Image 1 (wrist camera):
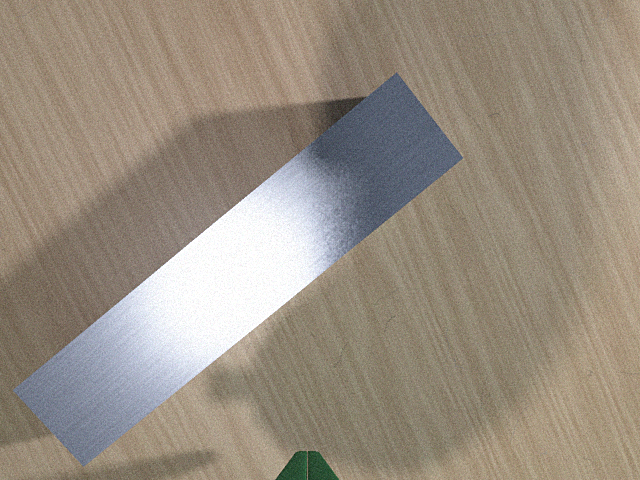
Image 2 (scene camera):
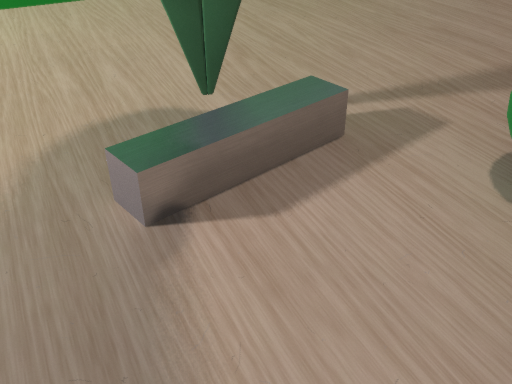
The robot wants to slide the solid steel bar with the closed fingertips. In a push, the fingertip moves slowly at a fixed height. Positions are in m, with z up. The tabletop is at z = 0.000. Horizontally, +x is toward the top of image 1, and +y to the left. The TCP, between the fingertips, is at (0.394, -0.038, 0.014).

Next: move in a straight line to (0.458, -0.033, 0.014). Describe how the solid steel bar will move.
It slides, and turns counterclockwise by about 15° (seen from above).
